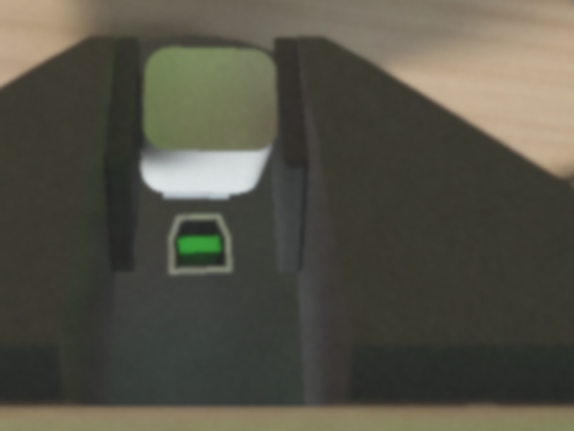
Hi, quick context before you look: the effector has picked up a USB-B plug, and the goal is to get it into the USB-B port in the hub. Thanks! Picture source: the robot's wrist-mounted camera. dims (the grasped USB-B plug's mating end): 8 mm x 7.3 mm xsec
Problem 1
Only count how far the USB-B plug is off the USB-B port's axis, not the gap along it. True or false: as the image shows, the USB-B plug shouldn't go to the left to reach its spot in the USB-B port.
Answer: True
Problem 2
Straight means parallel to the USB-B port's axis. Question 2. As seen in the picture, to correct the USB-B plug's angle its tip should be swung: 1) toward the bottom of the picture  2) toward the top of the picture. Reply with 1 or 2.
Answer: 1
